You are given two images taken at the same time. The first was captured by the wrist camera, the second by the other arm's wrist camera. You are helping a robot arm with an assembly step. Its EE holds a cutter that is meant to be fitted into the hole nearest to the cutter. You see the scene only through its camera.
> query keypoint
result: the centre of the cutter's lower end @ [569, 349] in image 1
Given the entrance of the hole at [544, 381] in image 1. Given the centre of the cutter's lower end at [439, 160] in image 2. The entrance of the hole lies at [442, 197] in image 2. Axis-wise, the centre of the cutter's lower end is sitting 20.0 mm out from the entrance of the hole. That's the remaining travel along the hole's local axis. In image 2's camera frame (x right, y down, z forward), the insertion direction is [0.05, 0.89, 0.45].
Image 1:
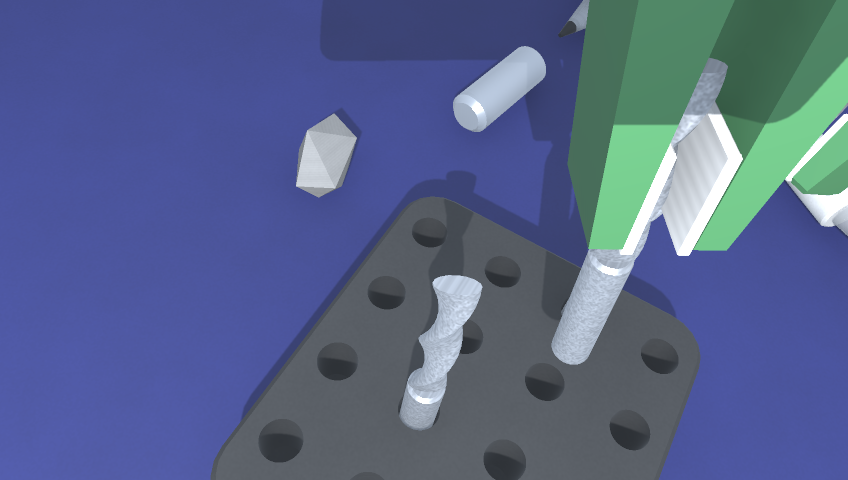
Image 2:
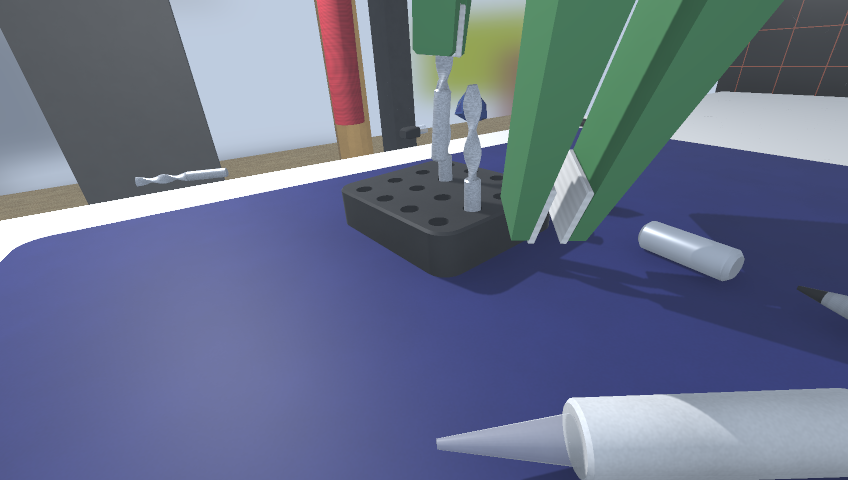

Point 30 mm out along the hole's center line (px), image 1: [583, 323]
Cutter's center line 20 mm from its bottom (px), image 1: [593, 296]
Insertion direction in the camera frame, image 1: [-0.12, 0.56, 0.82]
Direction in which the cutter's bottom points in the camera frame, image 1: [-0.06, 0.62, 0.78]
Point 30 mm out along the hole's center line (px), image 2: [440, 140]
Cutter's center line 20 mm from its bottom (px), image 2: [441, 119]
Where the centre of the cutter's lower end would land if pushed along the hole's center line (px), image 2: [440, 197]
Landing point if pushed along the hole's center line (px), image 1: [545, 385]
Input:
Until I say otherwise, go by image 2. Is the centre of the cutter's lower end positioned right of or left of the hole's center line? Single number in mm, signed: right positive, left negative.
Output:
-1.0
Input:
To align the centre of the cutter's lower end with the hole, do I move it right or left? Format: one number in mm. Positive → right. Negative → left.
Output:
1.0
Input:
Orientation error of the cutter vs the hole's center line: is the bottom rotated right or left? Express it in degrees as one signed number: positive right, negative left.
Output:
-5
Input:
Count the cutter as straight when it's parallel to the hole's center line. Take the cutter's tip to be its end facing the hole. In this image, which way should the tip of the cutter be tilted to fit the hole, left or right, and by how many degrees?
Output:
Right, 5 degrees
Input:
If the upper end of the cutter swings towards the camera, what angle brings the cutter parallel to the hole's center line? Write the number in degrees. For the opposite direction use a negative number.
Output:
1
